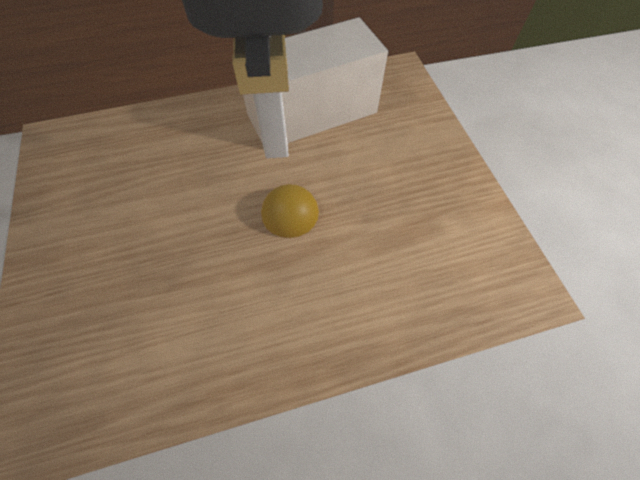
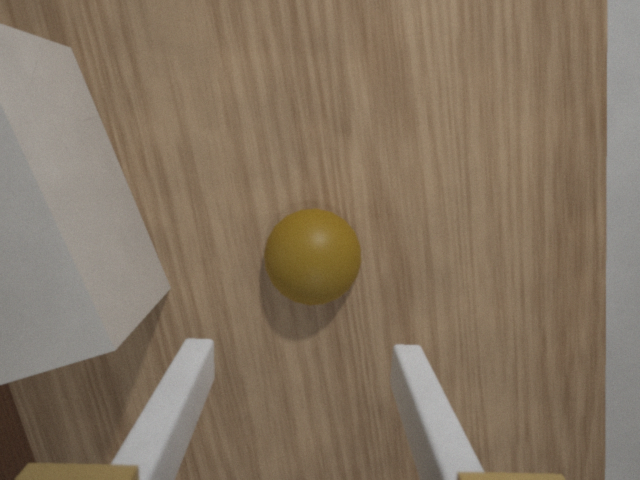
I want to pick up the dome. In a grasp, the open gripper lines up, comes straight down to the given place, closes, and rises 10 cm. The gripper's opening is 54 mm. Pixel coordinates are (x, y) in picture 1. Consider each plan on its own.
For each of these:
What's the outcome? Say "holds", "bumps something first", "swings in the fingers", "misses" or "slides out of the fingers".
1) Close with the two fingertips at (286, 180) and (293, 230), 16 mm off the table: slides out of the fingers
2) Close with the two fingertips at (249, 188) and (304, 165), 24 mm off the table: misses
